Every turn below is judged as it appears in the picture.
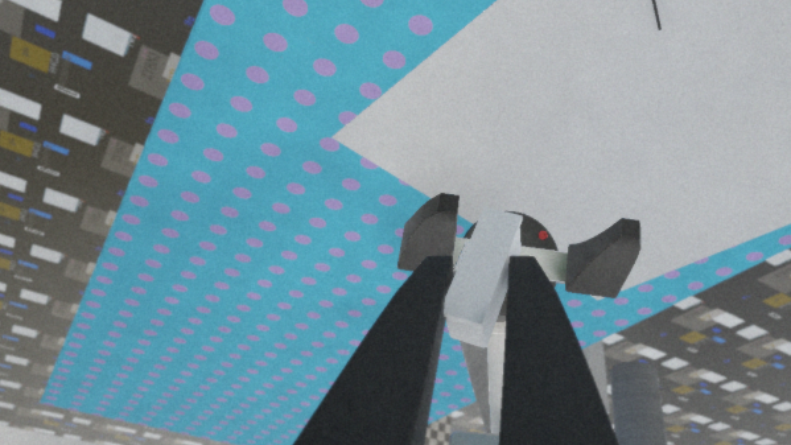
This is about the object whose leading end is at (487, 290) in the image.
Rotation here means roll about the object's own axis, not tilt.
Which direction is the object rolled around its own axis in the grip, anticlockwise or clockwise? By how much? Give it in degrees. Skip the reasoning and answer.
clockwise, 16.9°
